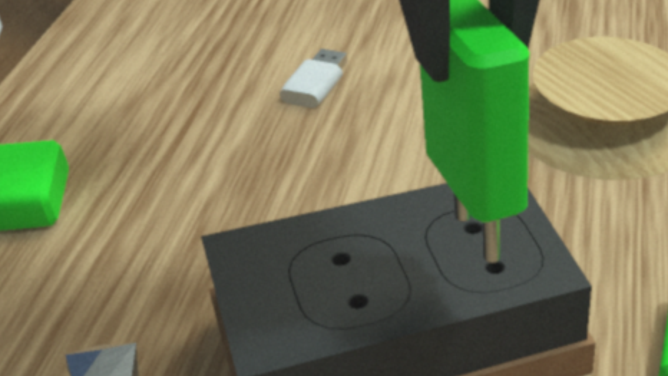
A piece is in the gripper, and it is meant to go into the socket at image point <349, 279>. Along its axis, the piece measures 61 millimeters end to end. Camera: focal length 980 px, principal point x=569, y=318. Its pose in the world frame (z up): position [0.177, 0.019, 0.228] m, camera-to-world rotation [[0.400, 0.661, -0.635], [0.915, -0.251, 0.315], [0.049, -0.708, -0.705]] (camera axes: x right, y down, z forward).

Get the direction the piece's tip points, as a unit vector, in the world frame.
[0.04, 0.00, -1.00]
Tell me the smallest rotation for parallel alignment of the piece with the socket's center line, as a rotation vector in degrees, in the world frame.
[0, 2, 0]
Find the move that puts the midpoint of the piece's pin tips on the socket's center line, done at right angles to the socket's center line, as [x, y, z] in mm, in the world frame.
[-21.1, -31.3, 0.0]
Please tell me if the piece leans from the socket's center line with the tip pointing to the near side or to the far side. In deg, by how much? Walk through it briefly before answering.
If it were straight, the piece would be seen about 50° from end-on
It's seen about 52° from end-on
Its back end leans 52 - 50 = 2° to the far side, so its tip points to the near side
Answer: 2 degrees to the near side
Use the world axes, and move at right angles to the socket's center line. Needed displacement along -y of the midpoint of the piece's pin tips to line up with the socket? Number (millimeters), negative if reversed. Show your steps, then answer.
Move right ≈ -35.5 mm, along [0.24, 0.97, 0.00]
Move to the far side ≈ 13.0 mm, along [-0.97, 0.24, 0.00]
y: -35.5 × 0.97 + 13.0 × 0.24 = -31.3 mm
Answer: 31.3
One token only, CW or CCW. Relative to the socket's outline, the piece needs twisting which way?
CW
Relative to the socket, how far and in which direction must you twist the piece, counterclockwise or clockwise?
Twist it 4° clockwise.
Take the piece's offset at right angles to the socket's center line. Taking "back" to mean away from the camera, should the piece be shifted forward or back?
back
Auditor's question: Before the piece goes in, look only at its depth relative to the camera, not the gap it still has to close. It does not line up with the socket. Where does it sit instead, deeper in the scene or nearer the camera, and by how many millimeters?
Nearer the camera, 13.0 mm
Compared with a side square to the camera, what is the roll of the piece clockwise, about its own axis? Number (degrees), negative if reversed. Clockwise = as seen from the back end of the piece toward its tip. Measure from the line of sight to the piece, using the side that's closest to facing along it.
-22
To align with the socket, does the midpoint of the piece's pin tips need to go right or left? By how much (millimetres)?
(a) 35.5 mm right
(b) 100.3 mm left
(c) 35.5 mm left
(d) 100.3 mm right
c
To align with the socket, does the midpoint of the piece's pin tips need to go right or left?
Left
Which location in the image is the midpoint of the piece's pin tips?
x=477, y=237
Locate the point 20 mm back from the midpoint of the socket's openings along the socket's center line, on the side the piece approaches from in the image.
x=341, y=225
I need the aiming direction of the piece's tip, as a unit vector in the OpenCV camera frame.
[-0.04, 0.73, 0.68]
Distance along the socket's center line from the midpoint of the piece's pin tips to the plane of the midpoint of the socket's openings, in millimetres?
23.2 mm
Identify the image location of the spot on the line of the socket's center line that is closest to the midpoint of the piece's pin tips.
x=339, y=215
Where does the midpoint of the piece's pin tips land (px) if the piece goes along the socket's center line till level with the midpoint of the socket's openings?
x=478, y=301
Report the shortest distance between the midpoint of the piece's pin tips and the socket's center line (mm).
37.8
